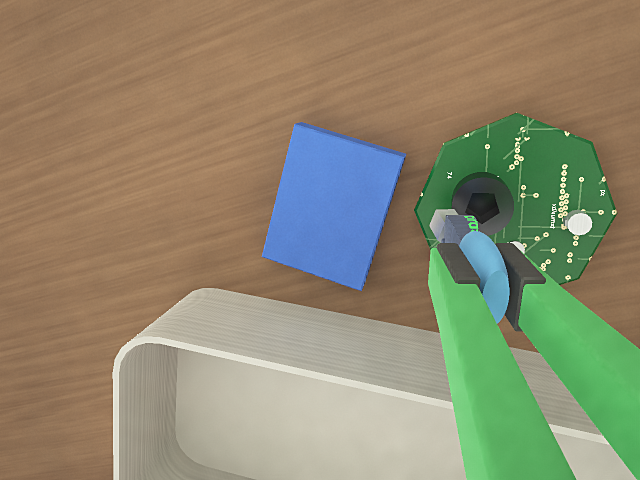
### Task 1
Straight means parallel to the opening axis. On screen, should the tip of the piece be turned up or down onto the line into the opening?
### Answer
down
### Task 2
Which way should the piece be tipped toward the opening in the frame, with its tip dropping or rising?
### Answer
dropping
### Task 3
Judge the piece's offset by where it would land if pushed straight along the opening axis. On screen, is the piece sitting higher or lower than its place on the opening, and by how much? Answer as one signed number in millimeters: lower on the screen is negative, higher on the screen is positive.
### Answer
-4.2 mm
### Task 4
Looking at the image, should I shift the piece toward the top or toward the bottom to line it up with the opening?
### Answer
Shift it toward the top of the image.
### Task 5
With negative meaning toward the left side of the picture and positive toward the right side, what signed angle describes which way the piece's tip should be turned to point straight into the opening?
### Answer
+13°
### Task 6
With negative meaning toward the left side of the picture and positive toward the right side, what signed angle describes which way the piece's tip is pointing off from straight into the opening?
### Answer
-13°
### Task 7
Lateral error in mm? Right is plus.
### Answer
-12.5 mm
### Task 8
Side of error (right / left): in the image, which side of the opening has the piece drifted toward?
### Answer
Left
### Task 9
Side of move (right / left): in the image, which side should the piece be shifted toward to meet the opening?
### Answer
Right
